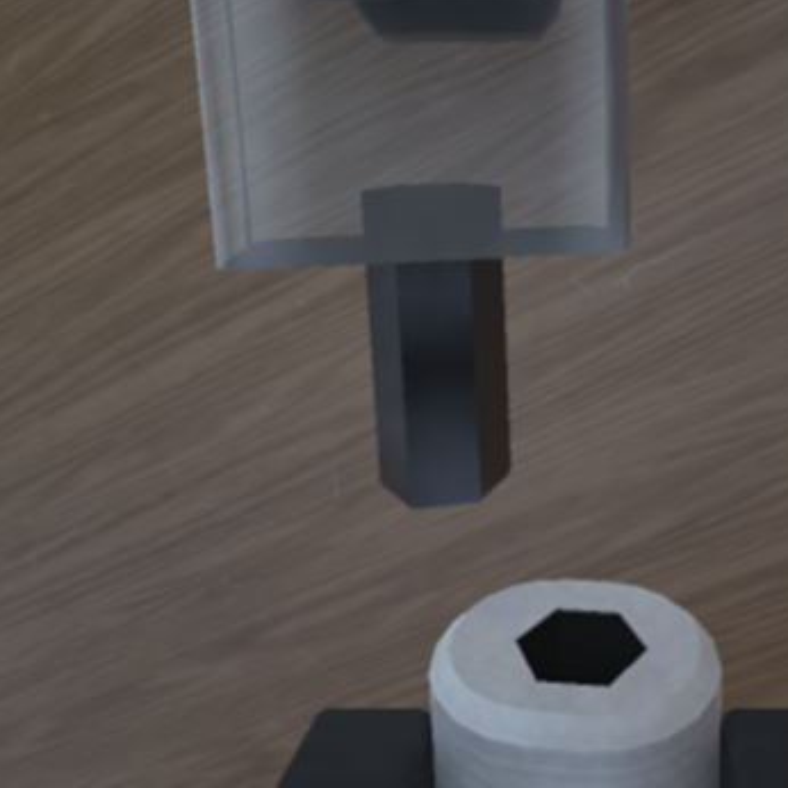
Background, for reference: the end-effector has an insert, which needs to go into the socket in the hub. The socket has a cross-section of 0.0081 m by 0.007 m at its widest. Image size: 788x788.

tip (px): (446, 480)
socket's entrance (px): (580, 644)
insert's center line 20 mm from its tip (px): (427, 118)
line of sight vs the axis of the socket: 56°
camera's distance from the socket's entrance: 5.5 cm
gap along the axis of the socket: 12 mm
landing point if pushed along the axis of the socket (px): (454, 686)

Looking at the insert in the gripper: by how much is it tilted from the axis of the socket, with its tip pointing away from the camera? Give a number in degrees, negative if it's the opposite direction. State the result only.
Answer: 2

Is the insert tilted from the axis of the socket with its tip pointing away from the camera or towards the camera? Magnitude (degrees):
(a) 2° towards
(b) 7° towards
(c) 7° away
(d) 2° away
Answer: d

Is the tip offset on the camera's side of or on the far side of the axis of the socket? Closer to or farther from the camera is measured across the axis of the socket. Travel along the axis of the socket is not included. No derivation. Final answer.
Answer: camera's side

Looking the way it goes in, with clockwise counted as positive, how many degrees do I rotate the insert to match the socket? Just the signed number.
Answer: +17

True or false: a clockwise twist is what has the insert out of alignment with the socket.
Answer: False
